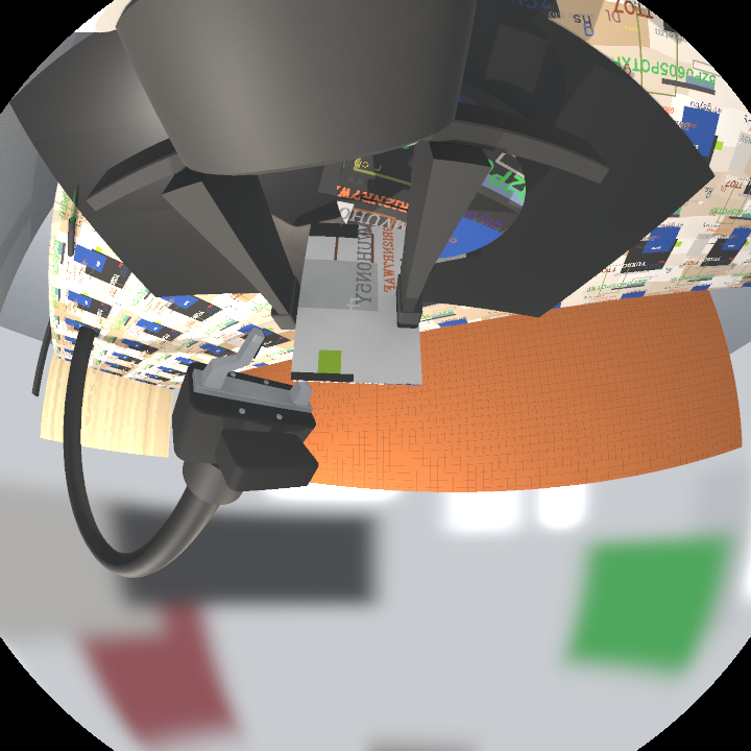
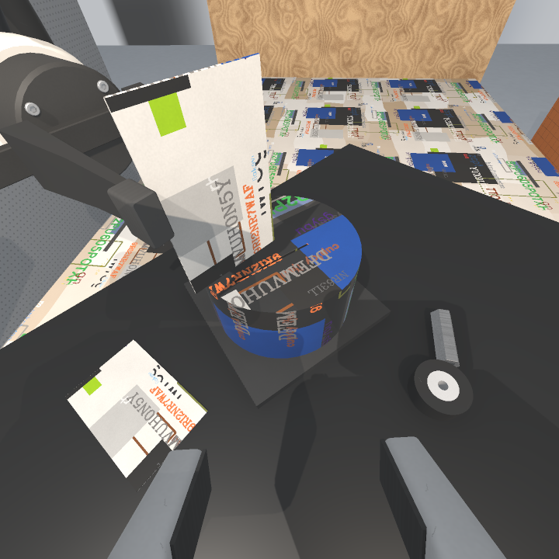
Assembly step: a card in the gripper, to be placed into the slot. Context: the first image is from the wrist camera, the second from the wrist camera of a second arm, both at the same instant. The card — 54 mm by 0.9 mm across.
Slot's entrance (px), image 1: x=405, y=209
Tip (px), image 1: x=361, y=225
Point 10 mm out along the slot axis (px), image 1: x=406, y=221
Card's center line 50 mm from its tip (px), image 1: x=359, y=304
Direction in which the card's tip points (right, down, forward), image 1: [0.00, -0.97, 0.26]
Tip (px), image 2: x=237, y=264
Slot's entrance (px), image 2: x=272, y=261
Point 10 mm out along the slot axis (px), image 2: x=271, y=250
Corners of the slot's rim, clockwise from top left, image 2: x=235, y=280, x=305, y=243, x=307, y=245, x=236, y=281
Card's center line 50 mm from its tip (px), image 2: x=217, y=180
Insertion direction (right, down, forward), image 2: [0.03, 0.63, 0.78]
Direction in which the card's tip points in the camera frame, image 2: [0.03, 0.63, 0.78]
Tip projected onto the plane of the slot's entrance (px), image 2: x=242, y=284
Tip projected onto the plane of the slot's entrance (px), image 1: x=362, y=205
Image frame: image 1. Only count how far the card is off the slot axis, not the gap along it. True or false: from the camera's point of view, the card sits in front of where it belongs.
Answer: True
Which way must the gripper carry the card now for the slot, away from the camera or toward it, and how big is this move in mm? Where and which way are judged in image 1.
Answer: Away from the camera, 4.5 mm.
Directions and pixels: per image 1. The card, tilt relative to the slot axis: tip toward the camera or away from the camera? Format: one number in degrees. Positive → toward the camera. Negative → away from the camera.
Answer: 0.0
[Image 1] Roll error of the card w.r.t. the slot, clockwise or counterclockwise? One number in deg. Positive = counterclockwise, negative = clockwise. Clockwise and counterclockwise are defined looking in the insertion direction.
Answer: 10.4
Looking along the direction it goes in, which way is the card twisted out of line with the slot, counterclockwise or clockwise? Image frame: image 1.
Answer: It's twisted 10.4° counterclockwise out of line.
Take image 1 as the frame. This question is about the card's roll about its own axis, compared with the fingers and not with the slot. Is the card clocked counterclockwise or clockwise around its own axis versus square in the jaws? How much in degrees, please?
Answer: Clockwise, 8.4°
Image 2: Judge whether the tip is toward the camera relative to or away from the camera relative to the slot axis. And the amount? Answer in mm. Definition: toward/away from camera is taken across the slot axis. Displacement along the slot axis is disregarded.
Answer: Toward, 14.5 mm
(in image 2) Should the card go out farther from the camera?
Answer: Yes
